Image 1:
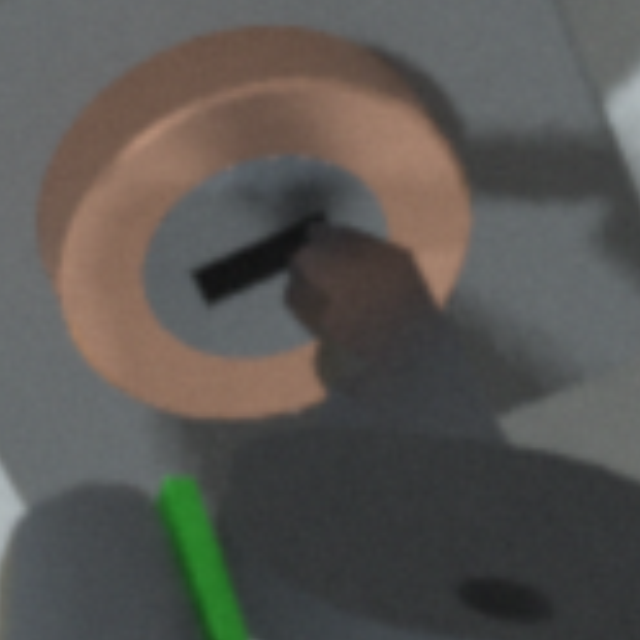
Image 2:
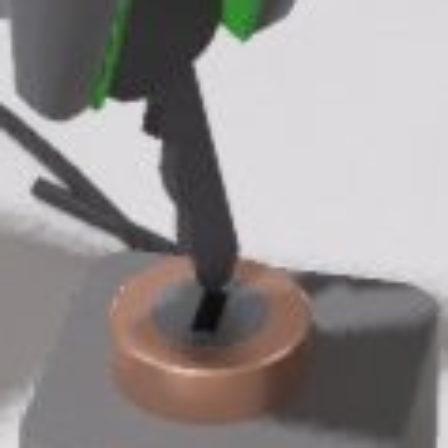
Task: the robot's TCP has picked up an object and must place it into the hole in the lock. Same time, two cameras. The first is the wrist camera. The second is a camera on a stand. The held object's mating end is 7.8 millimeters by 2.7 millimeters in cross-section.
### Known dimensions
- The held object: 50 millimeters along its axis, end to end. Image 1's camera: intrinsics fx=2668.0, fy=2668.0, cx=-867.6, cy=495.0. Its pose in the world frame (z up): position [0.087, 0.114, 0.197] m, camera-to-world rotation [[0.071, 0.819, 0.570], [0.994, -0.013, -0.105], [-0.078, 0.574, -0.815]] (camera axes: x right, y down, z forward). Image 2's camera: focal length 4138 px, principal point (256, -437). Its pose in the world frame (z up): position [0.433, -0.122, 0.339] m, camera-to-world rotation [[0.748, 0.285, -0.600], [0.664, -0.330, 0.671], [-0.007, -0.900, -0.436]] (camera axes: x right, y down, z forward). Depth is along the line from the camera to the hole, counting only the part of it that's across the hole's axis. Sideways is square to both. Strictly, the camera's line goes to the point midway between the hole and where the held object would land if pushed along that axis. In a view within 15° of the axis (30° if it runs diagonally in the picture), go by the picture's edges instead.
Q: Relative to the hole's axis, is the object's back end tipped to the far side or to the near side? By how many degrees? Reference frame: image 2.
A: 0.4 degrees to the near side
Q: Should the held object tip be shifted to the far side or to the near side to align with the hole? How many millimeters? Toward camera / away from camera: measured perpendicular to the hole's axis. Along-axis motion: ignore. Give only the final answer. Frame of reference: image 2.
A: 3.1 mm to the near side
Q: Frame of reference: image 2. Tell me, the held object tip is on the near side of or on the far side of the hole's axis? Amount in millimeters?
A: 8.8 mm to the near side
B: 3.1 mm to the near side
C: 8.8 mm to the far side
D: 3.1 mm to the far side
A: D
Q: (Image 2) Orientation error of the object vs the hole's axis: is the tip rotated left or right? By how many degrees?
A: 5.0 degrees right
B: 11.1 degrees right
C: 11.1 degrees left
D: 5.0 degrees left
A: B
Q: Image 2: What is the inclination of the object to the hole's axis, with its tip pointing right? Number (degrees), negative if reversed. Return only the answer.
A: 11.1
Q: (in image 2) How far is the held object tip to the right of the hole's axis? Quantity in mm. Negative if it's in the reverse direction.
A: 0.5
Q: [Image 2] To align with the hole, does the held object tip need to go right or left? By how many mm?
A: 0.5 mm left
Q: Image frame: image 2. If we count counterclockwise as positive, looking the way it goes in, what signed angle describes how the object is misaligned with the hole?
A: -33.5°
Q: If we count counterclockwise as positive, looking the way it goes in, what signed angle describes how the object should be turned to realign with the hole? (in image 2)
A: 33.5°
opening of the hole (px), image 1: (264, 259)
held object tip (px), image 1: (323, 244)
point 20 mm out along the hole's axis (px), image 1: (365, 449)
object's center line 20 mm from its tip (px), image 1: (386, 389)
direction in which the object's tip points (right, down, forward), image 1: [0.22, -0.45, 0.86]
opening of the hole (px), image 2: (210, 311)
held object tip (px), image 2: (213, 284)
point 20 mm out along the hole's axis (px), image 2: (208, 165)
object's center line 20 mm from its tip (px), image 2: (177, 142)
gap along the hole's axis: 1.5 mm
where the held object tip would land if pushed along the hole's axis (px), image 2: (214, 294)
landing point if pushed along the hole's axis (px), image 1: (316, 232)
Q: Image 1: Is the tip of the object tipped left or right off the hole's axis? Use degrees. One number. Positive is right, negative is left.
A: 2.5
